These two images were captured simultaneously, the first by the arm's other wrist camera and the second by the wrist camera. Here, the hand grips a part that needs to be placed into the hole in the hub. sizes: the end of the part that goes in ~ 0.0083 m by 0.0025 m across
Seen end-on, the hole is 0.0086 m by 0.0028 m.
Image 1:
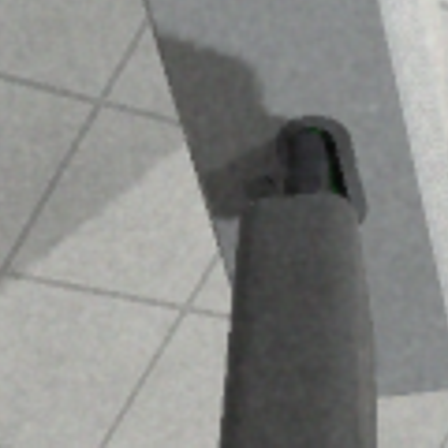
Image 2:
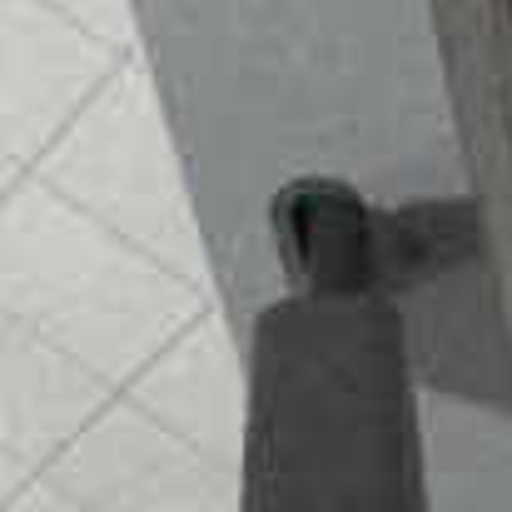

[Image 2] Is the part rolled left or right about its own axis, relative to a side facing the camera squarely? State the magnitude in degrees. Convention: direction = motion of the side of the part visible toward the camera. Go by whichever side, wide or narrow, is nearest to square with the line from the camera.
Left, 7 degrees
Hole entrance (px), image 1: (321, 176)
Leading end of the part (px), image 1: (311, 176)
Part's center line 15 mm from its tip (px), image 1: (305, 406)
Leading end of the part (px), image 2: (342, 258)
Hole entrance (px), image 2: (328, 253)
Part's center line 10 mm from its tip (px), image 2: (339, 456)
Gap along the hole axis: 0.1 mm
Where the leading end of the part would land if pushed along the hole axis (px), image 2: (342, 256)
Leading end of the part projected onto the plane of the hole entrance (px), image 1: (311, 174)
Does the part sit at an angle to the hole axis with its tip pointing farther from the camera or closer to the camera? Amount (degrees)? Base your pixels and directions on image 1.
0 degrees
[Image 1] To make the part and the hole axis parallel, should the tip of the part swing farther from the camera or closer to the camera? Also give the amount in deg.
0 degrees
